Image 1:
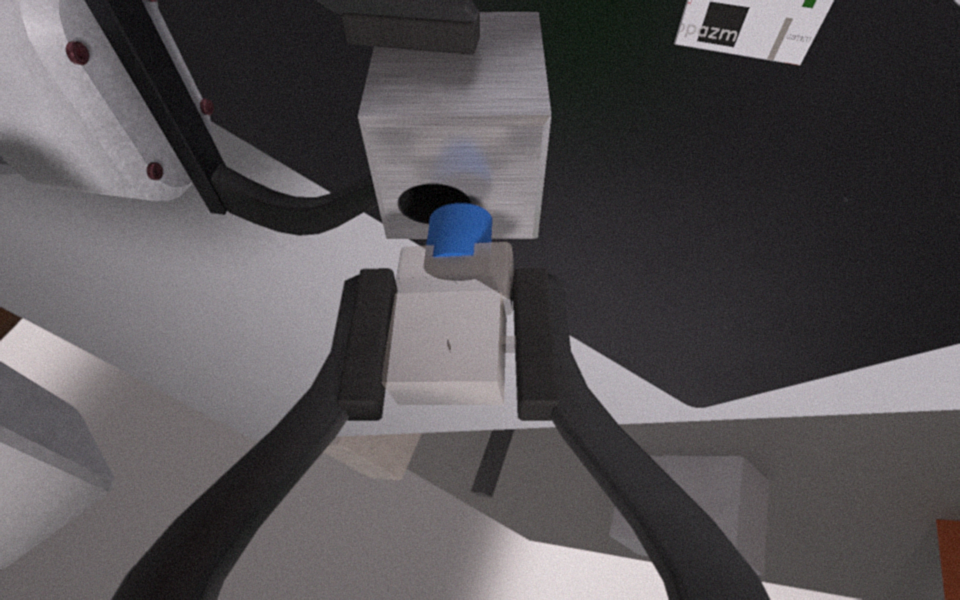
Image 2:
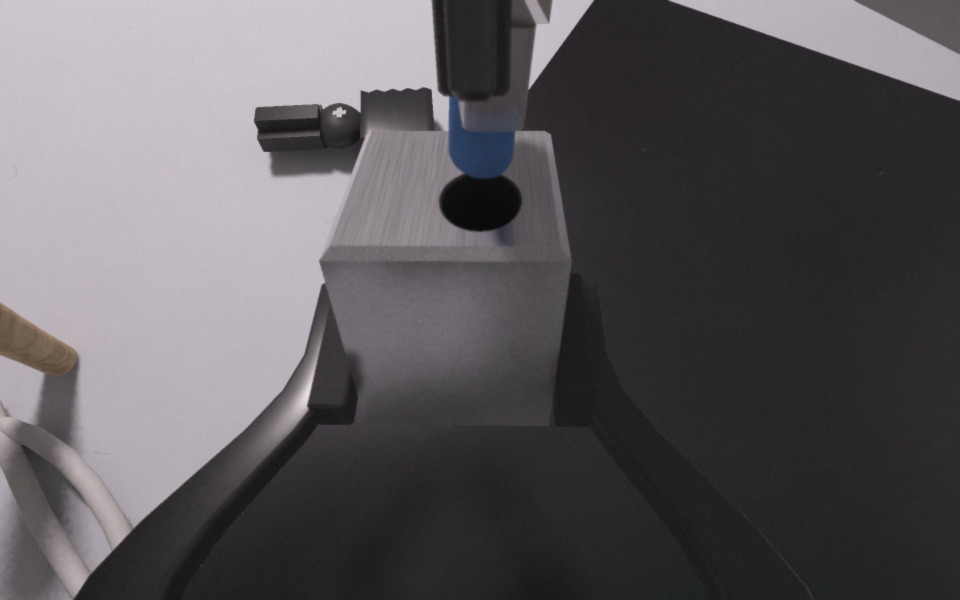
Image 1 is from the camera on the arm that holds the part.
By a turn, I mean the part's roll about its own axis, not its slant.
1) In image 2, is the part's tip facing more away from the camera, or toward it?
Away

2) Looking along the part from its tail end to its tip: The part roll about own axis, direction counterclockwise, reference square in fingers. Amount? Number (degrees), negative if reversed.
8

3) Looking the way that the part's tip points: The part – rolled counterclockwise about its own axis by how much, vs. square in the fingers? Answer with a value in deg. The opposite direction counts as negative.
8

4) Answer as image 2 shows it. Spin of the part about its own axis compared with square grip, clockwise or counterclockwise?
Counterclockwise
